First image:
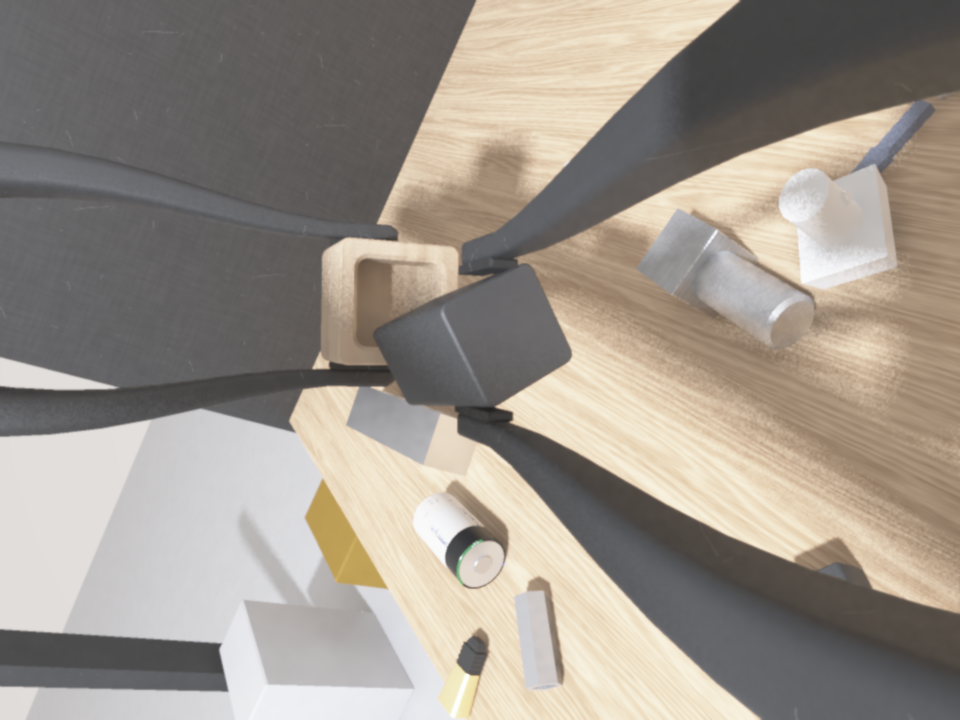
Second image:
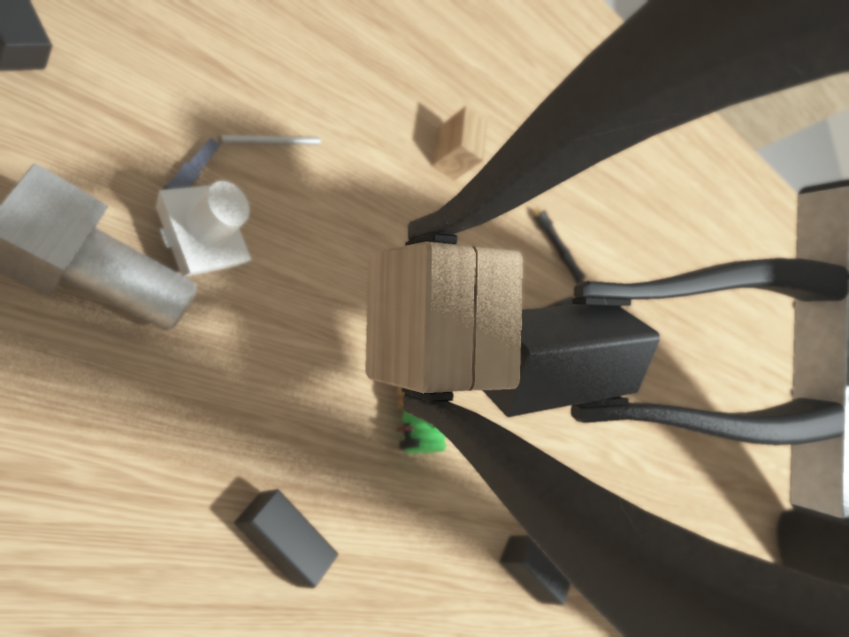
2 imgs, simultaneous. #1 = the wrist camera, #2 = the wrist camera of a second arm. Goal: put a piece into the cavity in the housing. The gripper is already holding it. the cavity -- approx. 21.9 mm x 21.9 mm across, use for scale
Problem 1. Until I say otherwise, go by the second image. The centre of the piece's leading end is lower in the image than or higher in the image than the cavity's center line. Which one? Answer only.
lower
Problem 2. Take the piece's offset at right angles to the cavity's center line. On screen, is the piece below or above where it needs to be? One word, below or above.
below
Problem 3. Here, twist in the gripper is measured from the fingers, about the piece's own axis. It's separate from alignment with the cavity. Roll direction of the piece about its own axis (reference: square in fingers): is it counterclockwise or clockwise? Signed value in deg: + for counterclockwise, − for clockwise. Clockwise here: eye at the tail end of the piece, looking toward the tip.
28
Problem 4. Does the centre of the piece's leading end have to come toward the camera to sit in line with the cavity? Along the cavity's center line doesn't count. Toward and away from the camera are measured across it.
yes
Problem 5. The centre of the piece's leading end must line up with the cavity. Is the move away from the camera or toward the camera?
toward
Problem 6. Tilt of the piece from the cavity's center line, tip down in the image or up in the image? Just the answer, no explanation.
down
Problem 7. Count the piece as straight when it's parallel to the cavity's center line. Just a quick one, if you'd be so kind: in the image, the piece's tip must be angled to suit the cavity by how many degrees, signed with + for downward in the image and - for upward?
-5°
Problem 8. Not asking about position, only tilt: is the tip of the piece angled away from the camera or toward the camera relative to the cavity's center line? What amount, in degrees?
0 degrees
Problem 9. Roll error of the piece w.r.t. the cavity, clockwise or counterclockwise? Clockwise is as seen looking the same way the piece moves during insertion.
counterclockwise
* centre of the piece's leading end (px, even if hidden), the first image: [425, 350]
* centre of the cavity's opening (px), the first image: [401, 303]
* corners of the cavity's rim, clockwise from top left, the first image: [358, 256], [443, 263], [440, 348], [356, 346]
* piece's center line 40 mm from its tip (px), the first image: [495, 336]
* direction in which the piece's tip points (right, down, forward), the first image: [-0.40, 0.05, 0.91]
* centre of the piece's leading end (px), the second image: [495, 364]
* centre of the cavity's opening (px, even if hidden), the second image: [482, 318]
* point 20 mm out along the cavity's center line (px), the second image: [546, 320]
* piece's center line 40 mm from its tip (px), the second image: [608, 348]
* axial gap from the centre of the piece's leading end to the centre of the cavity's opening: 7.4 mm
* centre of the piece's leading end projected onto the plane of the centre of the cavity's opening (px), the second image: [471, 364]
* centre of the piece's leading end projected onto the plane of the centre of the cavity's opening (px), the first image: [416, 349]
